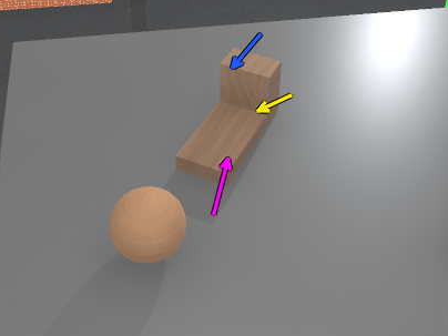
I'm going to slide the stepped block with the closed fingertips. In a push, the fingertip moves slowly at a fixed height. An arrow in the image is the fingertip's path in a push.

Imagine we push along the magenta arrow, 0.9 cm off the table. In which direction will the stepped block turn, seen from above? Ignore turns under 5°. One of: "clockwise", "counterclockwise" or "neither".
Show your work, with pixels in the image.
The push goes from [213, 214] to [228, 159].
In the image, it goes mostly up.
The center of mass is at [238, 111]. Projected to the push's height, it's at [238, 120].
The push's line passes through the center of mass.
Pushing up, through the center of mass, slides it with almost no turn.
Answer: neither
